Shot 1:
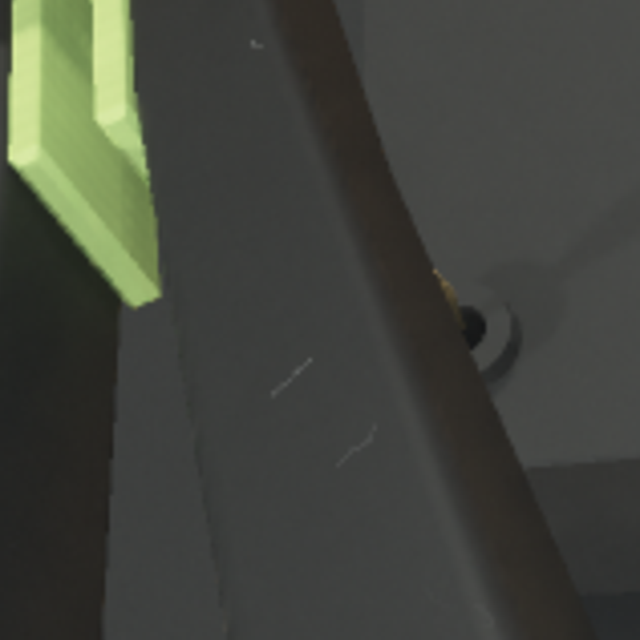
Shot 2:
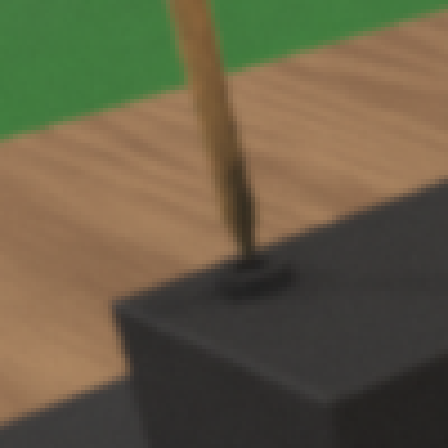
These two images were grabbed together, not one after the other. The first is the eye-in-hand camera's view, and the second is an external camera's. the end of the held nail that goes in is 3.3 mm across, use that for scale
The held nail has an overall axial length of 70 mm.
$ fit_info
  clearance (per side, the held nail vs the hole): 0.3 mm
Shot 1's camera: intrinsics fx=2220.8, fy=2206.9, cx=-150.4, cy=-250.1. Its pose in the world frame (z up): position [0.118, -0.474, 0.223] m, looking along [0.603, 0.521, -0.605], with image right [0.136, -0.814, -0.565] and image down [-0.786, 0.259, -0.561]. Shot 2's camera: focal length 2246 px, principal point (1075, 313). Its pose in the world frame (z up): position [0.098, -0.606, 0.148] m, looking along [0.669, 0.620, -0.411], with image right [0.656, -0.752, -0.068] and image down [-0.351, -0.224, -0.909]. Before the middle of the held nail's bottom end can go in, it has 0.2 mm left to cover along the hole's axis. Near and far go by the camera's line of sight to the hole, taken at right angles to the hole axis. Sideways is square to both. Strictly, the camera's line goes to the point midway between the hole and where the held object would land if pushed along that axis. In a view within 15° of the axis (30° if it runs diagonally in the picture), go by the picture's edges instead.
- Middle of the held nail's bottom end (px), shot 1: (461, 328)
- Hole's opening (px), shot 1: (462, 329)
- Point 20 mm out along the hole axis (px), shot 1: (349, 216)
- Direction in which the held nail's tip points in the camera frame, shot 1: [0.56, 0.56, 0.61]
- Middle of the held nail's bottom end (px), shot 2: (250, 263)
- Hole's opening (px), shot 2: (250, 264)
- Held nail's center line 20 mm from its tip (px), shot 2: (203, 65)
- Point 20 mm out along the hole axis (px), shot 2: (203, 66)
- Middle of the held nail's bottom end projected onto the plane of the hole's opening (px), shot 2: (251, 264)
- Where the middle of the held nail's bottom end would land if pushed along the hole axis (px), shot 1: (462, 328)
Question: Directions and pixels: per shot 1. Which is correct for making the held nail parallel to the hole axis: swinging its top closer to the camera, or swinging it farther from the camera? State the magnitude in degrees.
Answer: Hard to tell from this view: somewhere between 16 degrees closer and 16 degrees farther. I'd look again from closer, or from another side.
